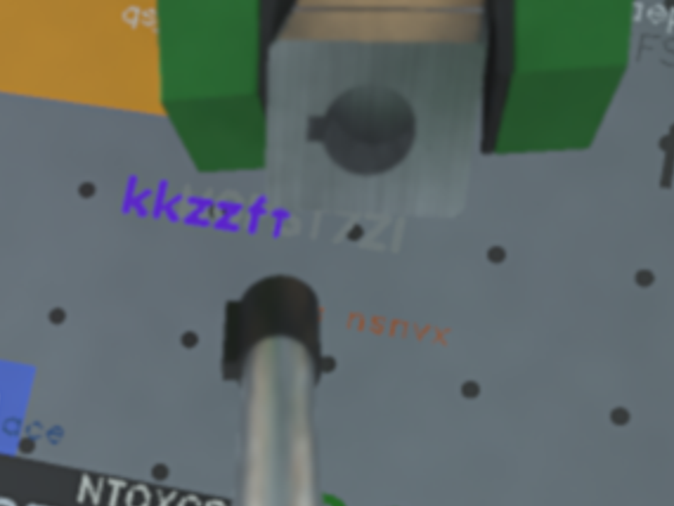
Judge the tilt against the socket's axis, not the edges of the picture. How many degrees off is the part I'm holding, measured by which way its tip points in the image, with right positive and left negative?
-10°
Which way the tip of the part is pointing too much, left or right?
It points too much to the left.
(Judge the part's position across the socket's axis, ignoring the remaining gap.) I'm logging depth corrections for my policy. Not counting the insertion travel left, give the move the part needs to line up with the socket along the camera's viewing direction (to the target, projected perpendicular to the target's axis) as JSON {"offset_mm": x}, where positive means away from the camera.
{"offset_mm": -18.9}
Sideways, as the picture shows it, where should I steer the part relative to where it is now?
Further right
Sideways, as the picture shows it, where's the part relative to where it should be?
Too far left
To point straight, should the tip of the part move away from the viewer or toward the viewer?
away
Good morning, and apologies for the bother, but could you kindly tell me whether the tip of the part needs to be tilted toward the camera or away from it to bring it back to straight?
Away
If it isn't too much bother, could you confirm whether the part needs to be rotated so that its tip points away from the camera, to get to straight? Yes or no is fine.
Yes
